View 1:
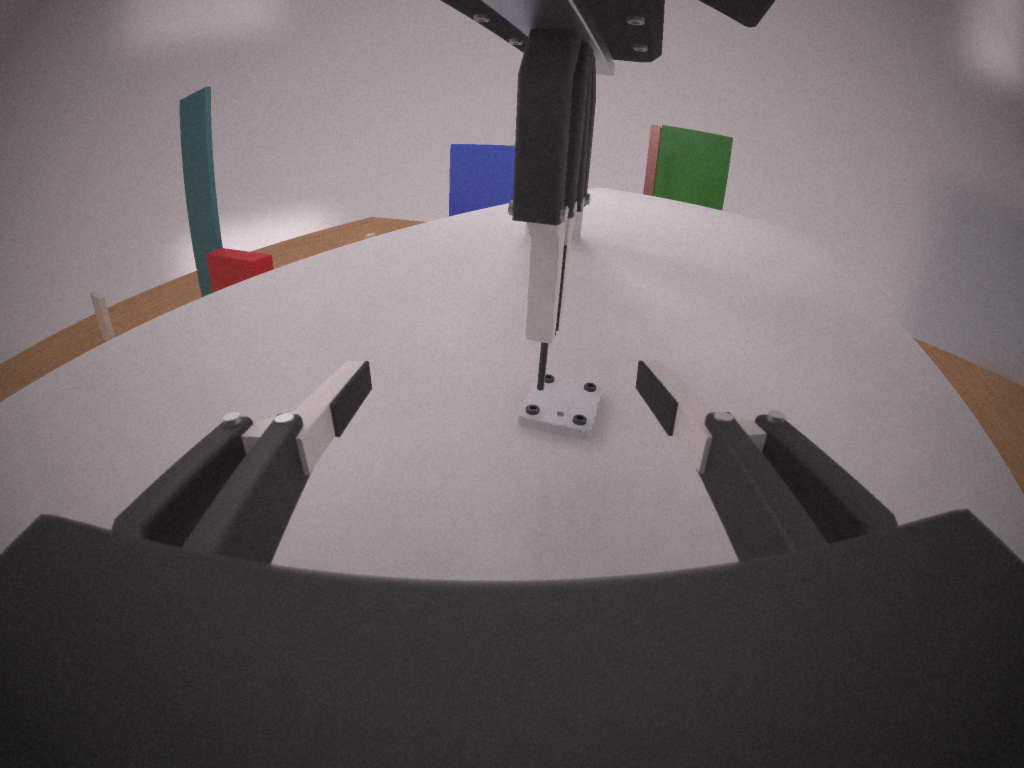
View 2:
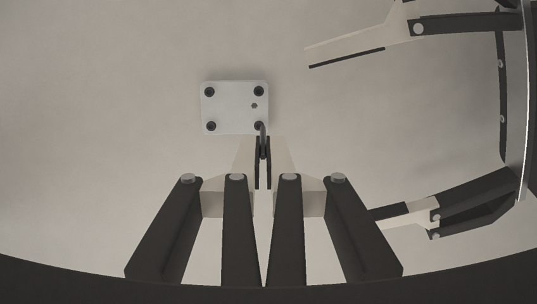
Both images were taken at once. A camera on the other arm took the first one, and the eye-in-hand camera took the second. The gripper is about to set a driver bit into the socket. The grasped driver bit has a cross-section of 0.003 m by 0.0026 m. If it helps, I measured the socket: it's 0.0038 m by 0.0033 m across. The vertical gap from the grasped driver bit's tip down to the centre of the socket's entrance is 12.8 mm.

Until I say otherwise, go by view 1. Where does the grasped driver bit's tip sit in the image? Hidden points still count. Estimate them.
(540, 389)
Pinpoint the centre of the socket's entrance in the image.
(560, 413)
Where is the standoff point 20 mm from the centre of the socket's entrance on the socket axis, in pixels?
(566, 372)
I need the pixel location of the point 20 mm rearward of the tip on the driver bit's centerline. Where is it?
(544, 343)
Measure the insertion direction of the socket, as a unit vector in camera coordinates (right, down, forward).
[-0.05, 0.86, 0.52]
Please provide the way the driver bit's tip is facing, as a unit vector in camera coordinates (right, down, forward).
[-0.05, 0.86, 0.52]
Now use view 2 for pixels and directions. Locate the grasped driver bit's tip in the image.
(262, 127)
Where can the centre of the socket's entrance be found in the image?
(254, 105)
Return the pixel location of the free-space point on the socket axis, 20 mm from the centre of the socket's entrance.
(253, 115)
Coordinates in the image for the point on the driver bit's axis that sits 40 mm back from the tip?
(262, 156)
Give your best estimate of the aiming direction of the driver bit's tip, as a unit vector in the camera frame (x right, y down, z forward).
[-0.02, -0.38, 0.93]
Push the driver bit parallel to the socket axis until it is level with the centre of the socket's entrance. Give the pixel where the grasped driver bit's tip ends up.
(262, 120)
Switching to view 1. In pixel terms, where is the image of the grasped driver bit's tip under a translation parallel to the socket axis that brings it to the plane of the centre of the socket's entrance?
(537, 415)
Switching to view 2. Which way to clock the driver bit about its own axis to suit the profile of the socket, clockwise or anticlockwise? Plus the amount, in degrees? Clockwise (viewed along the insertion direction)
Can't tell exactly from this view: somewhere between 11° clockwise and 32° anticlockwise. A closer look or another angle would help.
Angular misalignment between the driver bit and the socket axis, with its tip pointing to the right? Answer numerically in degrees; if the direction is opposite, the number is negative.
0
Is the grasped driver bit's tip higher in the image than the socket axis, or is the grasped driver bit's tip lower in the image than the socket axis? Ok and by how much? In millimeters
lower, 8.7 mm
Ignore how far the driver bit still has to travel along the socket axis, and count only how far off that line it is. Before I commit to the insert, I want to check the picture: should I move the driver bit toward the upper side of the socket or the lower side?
Move it toward the upper side in the picture.
